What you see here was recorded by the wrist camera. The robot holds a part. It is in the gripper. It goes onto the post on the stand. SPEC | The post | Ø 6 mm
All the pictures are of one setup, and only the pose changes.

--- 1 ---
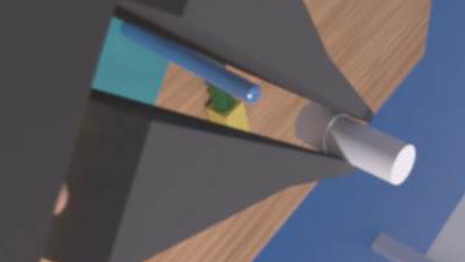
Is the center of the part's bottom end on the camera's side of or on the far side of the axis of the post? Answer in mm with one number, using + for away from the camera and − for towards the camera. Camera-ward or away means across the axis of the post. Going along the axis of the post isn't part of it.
+4
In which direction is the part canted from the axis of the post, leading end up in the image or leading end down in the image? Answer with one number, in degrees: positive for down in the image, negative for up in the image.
+3
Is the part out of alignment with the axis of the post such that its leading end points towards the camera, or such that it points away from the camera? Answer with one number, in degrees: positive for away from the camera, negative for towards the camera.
+10
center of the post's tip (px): [256, 95]

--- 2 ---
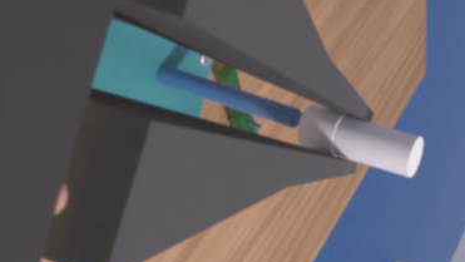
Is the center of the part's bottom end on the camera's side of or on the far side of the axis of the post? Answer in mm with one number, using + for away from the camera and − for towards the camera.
-2
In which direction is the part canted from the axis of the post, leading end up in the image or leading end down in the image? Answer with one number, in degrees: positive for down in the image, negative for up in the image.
+2
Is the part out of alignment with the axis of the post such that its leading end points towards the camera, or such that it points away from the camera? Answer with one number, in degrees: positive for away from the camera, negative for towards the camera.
0
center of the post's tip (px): [297, 119]

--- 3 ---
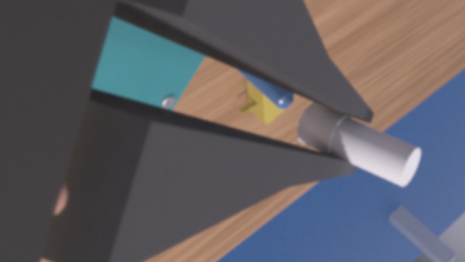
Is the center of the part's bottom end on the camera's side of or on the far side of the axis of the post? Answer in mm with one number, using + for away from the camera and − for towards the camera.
+2
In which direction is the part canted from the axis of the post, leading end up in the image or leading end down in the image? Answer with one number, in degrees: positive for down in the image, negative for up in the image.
+17
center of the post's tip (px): [287, 102]

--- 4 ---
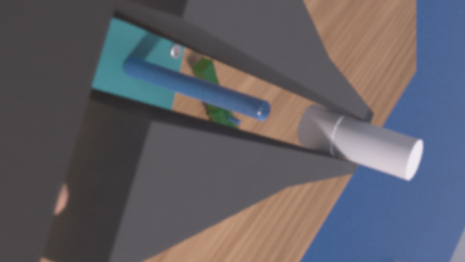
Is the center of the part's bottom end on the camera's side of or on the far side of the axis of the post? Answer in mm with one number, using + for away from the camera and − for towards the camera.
+4
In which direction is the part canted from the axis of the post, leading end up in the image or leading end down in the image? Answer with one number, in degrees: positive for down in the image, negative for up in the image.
0
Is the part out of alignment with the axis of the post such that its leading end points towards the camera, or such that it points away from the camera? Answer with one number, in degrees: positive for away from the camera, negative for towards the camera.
0
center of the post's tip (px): [266, 111]

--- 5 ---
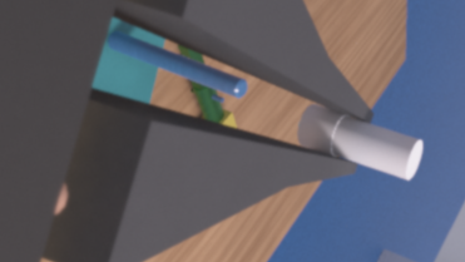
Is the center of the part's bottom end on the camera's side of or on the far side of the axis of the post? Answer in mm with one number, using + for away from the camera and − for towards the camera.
-3
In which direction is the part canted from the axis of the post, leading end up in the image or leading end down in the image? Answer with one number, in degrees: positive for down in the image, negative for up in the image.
+3
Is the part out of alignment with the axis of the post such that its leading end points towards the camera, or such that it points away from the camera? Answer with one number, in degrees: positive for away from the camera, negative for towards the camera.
+1
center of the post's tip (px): [242, 89]

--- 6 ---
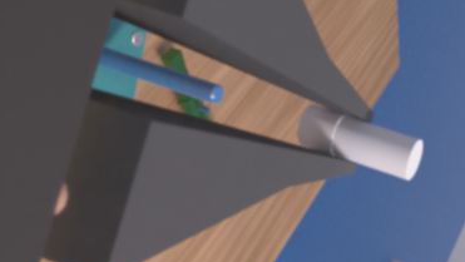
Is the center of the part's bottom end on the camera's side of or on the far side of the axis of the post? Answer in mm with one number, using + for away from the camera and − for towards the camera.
0
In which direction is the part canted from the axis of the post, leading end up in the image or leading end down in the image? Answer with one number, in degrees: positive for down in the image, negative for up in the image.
0
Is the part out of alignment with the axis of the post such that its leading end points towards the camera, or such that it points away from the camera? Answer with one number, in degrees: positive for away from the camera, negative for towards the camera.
0
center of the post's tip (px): [219, 95]
